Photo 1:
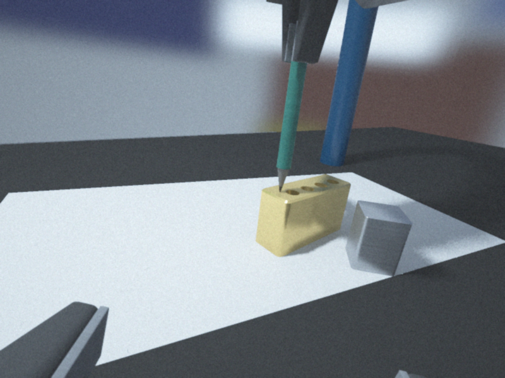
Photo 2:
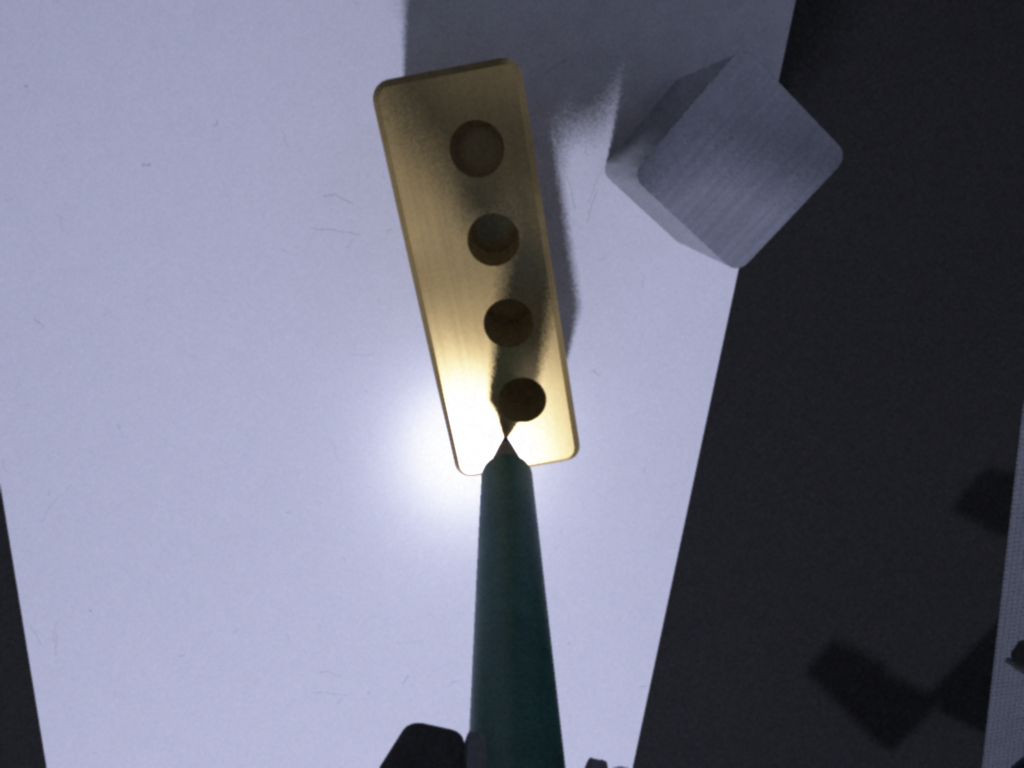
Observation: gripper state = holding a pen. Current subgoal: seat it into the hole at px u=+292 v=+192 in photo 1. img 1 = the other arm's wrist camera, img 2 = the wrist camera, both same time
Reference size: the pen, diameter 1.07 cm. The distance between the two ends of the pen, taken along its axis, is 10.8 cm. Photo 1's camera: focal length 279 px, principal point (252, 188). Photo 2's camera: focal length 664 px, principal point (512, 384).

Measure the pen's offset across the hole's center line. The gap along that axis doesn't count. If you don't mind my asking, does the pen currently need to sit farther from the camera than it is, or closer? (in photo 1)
farther
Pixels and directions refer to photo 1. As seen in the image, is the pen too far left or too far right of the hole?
Too far left
